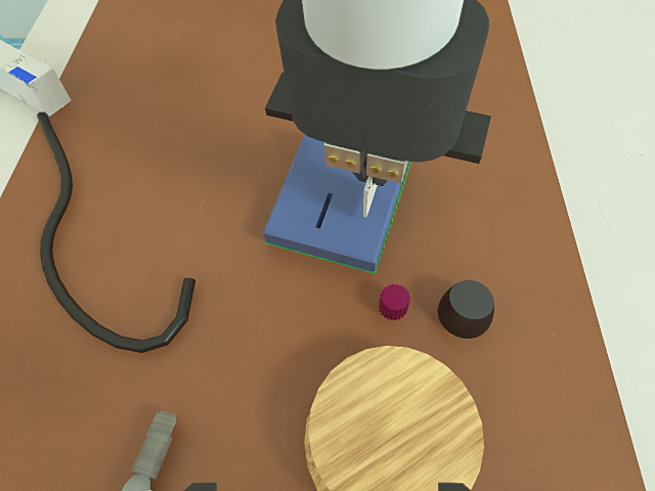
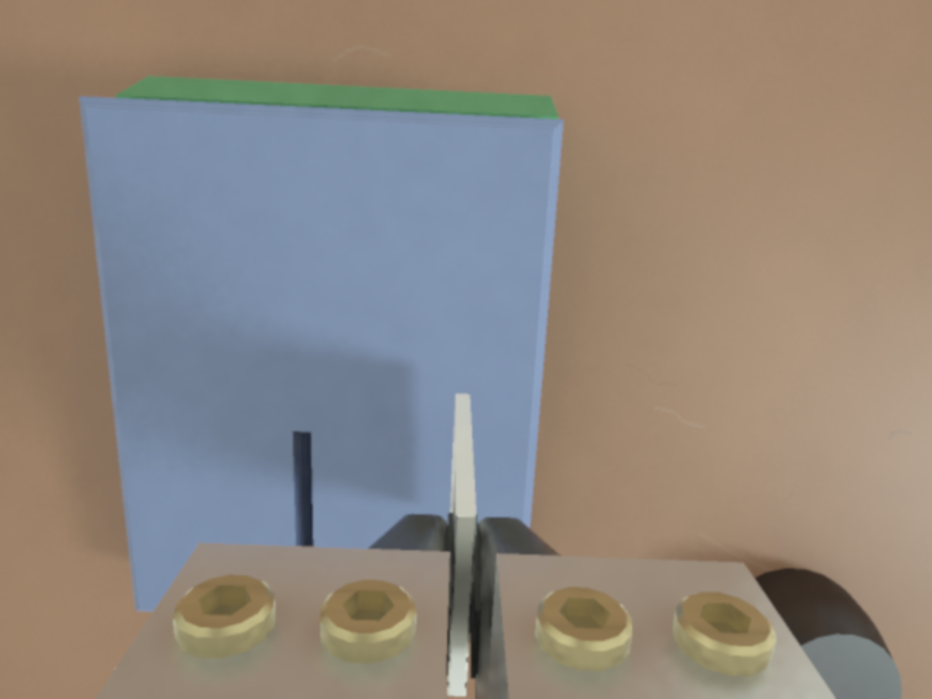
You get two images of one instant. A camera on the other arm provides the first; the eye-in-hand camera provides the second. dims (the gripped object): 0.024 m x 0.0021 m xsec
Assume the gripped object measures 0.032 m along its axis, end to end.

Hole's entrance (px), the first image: (324, 210)
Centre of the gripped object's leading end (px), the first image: (370, 199)
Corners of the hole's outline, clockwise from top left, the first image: (328, 192), (333, 193), (320, 228), (315, 227)
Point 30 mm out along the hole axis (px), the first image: (321, 183)
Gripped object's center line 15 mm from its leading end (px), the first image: (371, 186)
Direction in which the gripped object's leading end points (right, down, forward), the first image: [0.06, 0.39, 0.92]
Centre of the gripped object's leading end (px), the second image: (459, 466)
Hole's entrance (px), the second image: (303, 500)
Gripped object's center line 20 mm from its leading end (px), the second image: (460, 544)
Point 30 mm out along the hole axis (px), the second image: (249, 621)
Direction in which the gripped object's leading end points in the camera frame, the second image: [-0.02, -0.33, 0.94]
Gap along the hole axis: 7 mm
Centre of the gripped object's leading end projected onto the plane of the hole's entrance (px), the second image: (459, 446)
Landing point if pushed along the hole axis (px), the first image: (370, 205)

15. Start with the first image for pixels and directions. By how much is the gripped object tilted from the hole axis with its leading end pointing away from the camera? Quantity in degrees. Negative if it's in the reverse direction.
3

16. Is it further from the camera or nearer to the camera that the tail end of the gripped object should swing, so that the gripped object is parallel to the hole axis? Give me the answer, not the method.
Further

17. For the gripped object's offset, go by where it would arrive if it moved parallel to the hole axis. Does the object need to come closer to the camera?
Yes.

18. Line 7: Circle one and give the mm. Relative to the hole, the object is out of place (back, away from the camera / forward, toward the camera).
Back, away from the camera, 2 mm

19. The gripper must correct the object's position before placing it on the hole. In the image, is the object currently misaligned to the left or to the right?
To the right
